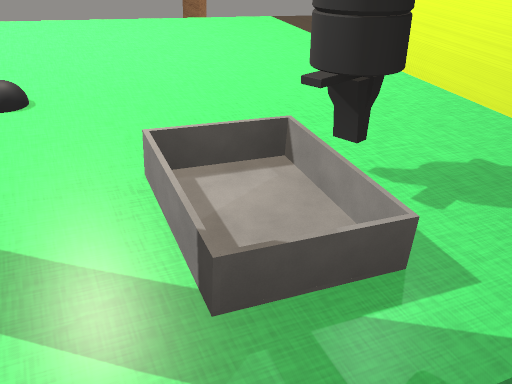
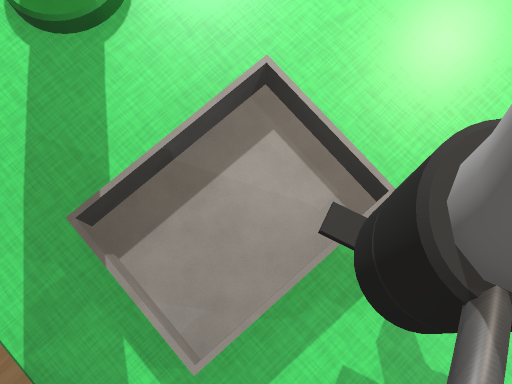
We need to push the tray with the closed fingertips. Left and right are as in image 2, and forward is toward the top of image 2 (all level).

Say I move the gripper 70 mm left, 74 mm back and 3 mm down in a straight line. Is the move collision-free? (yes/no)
yes
